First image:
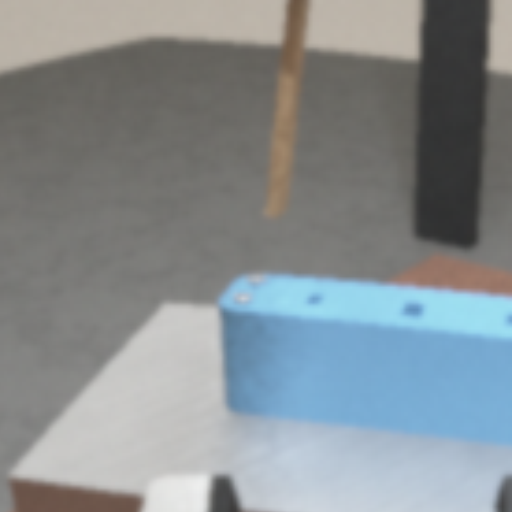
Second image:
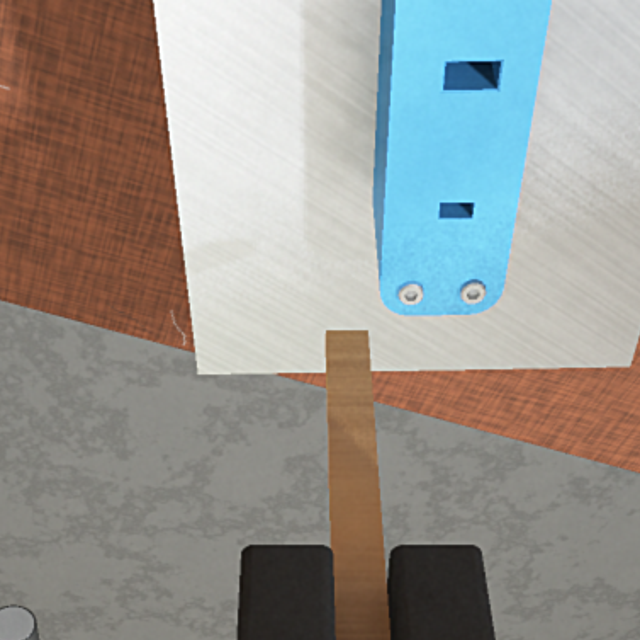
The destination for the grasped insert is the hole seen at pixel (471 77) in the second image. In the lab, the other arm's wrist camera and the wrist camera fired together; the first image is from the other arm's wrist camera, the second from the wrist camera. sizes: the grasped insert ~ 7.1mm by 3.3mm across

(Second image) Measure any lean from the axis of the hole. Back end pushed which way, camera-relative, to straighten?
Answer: Away from the camera.

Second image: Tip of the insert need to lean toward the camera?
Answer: Yes

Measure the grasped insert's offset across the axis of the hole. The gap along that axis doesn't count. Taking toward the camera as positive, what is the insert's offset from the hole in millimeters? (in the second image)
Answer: -33.4 mm

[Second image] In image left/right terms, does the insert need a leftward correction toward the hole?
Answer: No

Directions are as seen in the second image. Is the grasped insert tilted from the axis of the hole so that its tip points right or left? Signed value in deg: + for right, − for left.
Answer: 0
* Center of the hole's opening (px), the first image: [413, 308]
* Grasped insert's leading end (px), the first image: [276, 213]
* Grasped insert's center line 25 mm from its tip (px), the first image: [286, 113]
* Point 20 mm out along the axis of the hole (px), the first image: [416, 224]
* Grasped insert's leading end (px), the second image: [346, 337]
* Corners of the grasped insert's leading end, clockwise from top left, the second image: [325, 329], [368, 329], [367, 346], [325, 346]
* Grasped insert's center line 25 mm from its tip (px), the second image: [351, 432]
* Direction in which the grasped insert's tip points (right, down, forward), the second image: [0.00, -0.74, 0.67]
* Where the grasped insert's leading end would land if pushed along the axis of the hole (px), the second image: [343, 284]
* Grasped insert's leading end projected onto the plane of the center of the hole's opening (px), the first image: [277, 266]
